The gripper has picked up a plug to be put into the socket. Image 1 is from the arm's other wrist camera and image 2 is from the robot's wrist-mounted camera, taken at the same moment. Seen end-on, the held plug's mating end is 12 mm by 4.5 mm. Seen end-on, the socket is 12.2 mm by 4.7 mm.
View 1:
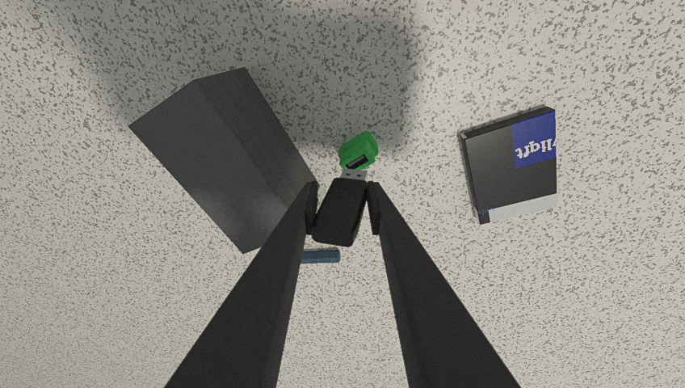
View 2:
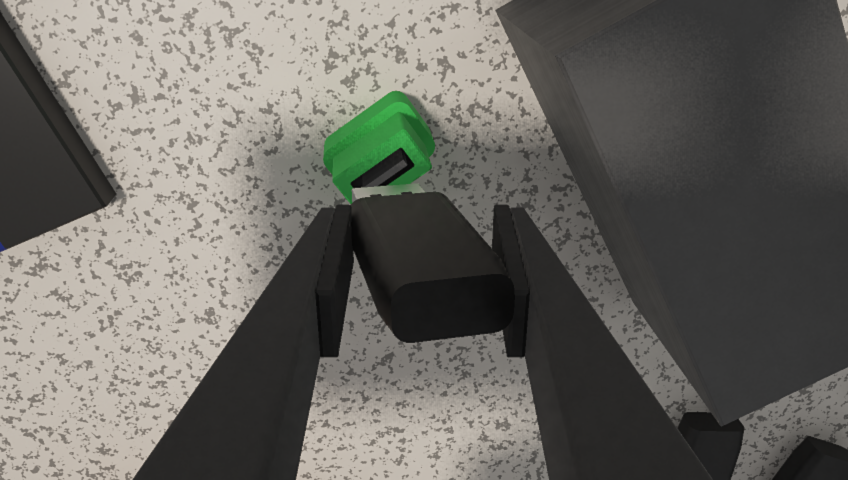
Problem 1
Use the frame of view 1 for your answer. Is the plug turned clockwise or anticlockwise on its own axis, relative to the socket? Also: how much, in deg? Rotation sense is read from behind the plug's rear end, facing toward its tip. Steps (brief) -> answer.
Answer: Across its tip, its midline runs from (343, 172) to (367, 174)
Matched to the socket, that would run from (345, 178) to (365, 168)
So it's rolled about 35° clockwise
Answer: clockwise, 35°
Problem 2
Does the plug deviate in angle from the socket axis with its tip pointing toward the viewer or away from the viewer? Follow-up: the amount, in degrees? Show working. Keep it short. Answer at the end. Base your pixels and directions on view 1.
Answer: Tip at (355, 173)
30 mm back along its center line: (341, 210)
If it were straight, that would be at (351, 206)
The difference has a component of 4.9 px away from the viewer
At about 2.08 px/mm, that's 4.9 / 2.08 = 2.4 mm
Its rear end leans asin(2.4 / 30) = 5° that way, so its tip points toward the viewer
Answer: toward, 5°
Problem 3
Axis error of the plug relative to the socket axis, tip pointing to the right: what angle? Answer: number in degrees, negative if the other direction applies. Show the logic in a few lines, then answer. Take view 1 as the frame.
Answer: Tip at (355, 173)
30 mm back along its center line: (341, 210)
If it were straight, that would be at (351, 206)
The difference has a component of 9.2 px to the left
At about 2.5 px/mm, that's 9.2 / 2.5 = 3.7 mm
Its rear end leans asin(3.7 / 30) = 7° that way, so its tip points to the right
Answer: 7
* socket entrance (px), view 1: (356, 163)
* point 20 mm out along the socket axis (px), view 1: (354, 180)
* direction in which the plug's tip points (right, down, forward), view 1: [0.22, -0.56, 0.80]
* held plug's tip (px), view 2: (385, 197)
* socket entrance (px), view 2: (382, 174)
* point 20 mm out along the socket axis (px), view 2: (388, 214)
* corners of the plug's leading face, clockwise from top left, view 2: (351, 188), (418, 182), (419, 207), (352, 212)
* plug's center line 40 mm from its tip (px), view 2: (442, 289)
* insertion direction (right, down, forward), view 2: [-0.10, -0.42, 0.90]
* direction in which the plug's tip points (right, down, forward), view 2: [-0.22, -0.35, 0.91]
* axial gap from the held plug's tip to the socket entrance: 12.2 mm
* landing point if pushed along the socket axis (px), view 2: (382, 174)
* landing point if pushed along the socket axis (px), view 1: (356, 163)
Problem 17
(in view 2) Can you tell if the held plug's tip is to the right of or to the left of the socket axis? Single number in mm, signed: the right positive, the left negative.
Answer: 0.0
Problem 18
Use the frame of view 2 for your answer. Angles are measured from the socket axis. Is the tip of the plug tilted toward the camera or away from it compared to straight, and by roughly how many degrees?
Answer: Away from the camera, 3°
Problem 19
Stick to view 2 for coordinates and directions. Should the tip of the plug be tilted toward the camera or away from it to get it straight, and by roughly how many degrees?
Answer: Toward the camera, 3°
